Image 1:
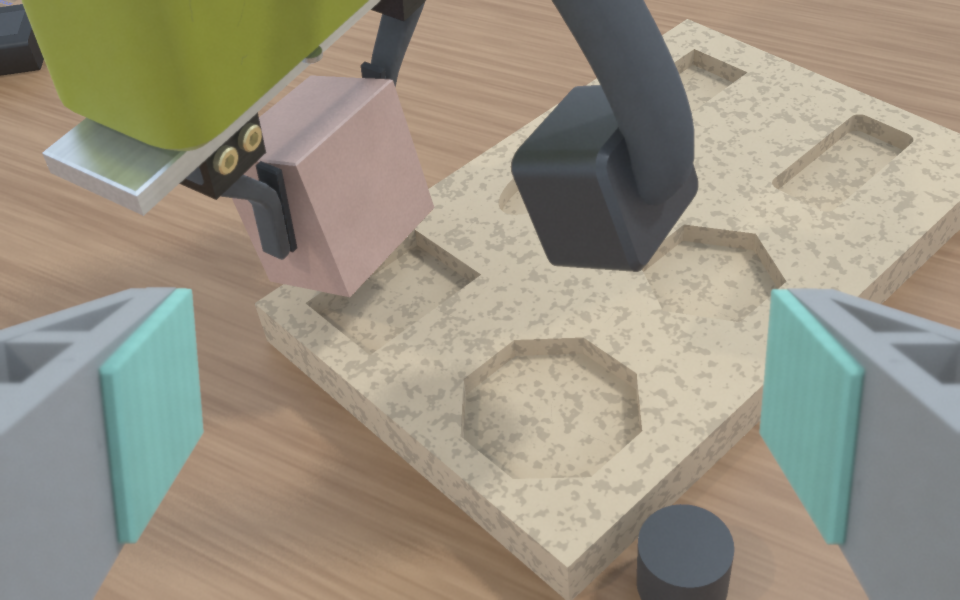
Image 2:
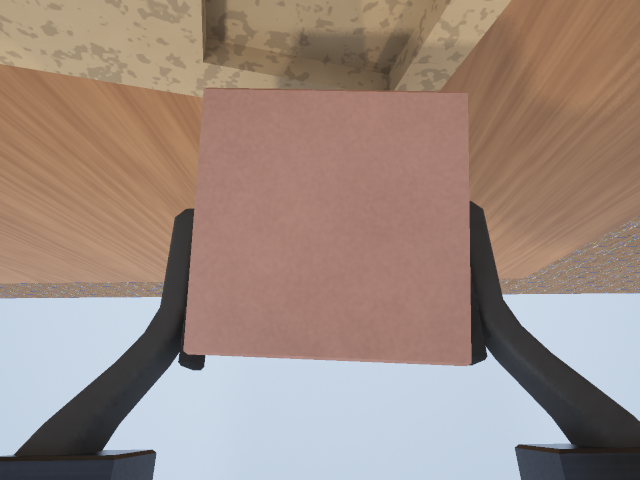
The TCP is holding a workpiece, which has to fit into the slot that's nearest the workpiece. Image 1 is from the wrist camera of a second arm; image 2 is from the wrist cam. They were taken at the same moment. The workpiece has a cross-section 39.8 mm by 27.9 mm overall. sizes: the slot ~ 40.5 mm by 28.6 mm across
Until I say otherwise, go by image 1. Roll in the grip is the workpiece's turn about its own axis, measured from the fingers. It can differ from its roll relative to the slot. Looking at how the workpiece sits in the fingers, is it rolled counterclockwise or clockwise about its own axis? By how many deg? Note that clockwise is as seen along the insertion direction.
1° counterclockwise
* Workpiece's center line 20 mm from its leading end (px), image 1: (329, 183)
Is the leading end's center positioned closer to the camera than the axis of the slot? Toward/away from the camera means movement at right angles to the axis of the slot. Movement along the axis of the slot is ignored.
No
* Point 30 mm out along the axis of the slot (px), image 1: (377, 207)
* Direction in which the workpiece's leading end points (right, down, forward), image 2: [0.04, -0.99, 0.13]
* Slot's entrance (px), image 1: (393, 288)
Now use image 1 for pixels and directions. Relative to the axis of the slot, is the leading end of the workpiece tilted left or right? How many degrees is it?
7° right
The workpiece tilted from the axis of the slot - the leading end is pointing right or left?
Right
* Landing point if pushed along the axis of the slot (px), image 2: (333, 61)
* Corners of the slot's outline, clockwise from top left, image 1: (305, 303), (414, 229), (481, 274), (369, 355)
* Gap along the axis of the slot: 15 mm
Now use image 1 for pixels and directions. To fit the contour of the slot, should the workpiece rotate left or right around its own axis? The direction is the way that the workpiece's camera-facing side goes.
Left
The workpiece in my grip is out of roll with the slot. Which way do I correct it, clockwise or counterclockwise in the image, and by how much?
Clockwise, by 16°.
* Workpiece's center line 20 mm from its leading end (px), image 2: (330, 232)
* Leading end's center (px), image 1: (354, 245)
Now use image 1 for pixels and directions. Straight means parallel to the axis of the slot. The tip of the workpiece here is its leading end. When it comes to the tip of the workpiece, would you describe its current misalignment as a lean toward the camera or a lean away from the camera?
Toward
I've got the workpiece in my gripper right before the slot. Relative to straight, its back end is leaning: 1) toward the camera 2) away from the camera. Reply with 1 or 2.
2
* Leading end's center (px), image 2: (334, 126)
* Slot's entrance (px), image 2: (318, 25)
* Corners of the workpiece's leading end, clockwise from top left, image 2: (208, 87), (463, 91), (422, 153), (246, 149)
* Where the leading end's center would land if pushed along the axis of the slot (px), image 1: (363, 285)
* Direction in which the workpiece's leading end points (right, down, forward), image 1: [0.25, 0.77, 0.59]
